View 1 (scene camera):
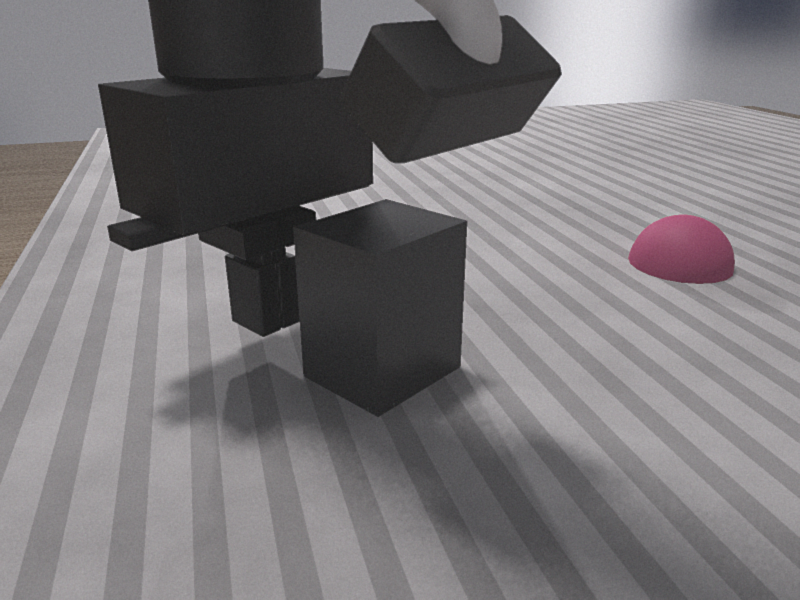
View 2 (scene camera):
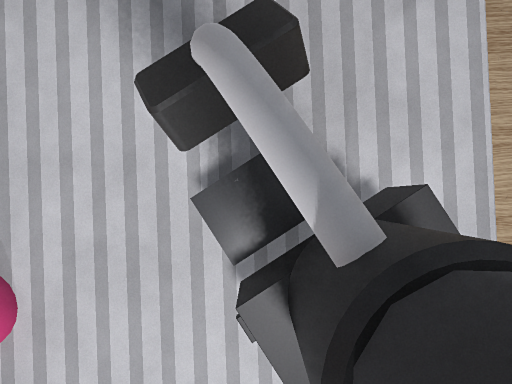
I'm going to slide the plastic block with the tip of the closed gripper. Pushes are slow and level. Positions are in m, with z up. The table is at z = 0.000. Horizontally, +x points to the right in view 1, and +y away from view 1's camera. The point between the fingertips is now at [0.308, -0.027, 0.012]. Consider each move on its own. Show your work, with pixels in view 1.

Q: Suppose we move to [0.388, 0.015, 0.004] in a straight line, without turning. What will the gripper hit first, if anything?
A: Path of the gripper's tip: [266, 321] to [452, 298]
Height above the table: 0.012 m to 0.004 m
After 0.031 m, the body of the gripper hits the plastic block at [329, 215].
Answer: The plastic block

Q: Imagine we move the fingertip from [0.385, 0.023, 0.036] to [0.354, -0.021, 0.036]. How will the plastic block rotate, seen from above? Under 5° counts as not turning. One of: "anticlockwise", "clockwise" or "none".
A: Center of mass: [382, 301]
Path: [446, 227] to [377, 262]
Looking along the push, its line passes 0.017 m right of the center of mass.
Pushing on the right turns it counterclockwise.
Answer: anticlockwise

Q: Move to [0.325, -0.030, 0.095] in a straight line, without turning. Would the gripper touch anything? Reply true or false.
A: Path of the gripper's tip: [266, 321] to [295, 116]
Height above the table: 0.012 m to 0.095 m
Nothing is in the way.
Answer: false

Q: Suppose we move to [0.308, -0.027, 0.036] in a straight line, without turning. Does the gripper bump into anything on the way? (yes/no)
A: Path of the gripper's tip: [266, 321] to [261, 267]
Height above the table: 0.012 m to 0.036 m
Nothing is in the way.
Answer: no

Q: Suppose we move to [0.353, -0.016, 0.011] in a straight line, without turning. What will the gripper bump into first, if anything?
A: Path of the gripper's tip: [266, 321] to [376, 313]
Height above the table: 0.012 m to 0.011 m
After 0.025 m, a finger hits the plastic block at [345, 245].
Answer: The plastic block
